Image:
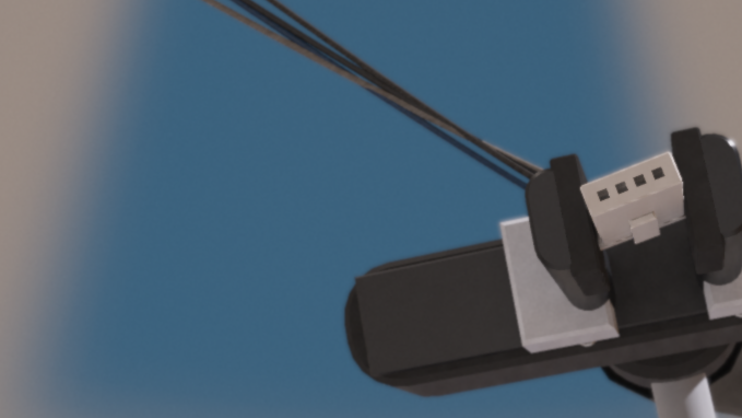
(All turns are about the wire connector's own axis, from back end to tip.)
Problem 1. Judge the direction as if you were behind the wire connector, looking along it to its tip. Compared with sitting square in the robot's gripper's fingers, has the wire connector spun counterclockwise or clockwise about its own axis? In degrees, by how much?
10° clockwise
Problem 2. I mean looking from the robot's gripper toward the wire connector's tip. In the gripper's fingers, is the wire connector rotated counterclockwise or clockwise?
clockwise
